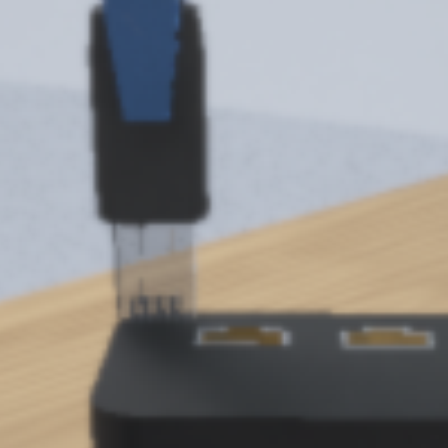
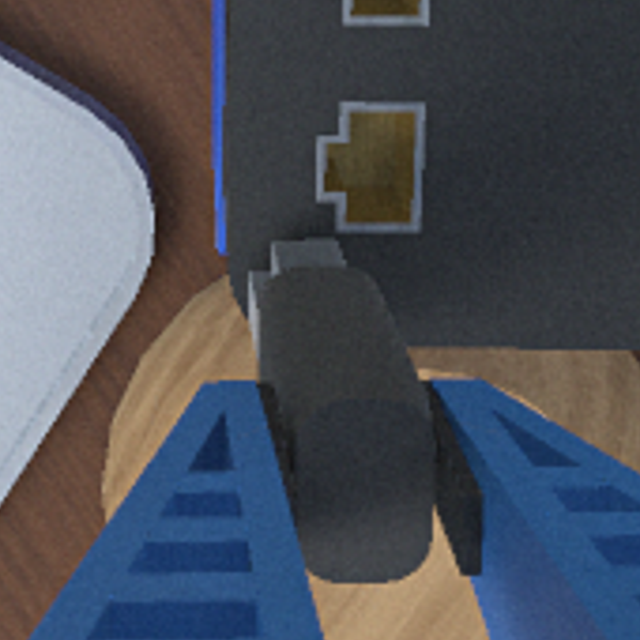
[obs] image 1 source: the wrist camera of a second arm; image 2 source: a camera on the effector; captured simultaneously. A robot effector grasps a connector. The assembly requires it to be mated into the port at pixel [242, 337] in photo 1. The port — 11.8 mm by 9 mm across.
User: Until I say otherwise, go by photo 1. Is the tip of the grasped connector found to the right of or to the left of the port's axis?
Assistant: Left
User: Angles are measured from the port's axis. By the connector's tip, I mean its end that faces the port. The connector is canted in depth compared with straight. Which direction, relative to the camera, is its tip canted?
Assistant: Away from the camera
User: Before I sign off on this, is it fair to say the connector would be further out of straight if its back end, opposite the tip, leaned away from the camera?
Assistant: No
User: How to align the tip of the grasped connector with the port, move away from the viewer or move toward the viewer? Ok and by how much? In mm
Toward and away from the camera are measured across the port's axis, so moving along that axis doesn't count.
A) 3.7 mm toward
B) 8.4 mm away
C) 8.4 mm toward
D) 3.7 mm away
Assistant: C
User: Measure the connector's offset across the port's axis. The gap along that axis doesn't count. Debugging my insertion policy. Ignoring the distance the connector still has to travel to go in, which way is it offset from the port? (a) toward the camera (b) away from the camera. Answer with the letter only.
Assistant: b
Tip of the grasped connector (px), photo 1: (157, 315)
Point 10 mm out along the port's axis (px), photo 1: (241, 270)
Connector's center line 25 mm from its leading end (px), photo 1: (150, 147)
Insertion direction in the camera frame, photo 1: [-0.01, 0.92, 0.39]
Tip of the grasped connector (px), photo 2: (302, 293)
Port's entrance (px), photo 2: (380, 167)
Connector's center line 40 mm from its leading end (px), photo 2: (356, 466)
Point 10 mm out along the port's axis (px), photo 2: (392, 193)
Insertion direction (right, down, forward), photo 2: [0.03, -0.23, 0.97]
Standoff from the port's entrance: 1.3 mm
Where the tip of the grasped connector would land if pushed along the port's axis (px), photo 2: (301, 289)
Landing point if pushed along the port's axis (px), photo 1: (157, 323)
